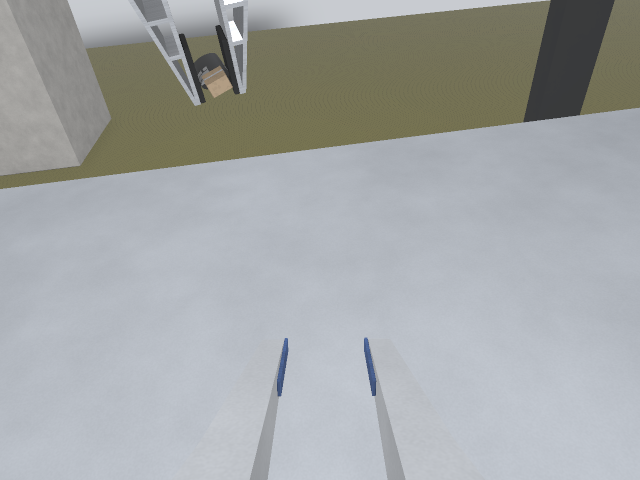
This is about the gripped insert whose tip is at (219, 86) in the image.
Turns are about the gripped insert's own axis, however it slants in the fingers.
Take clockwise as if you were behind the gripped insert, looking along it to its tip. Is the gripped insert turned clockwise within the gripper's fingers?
Yes
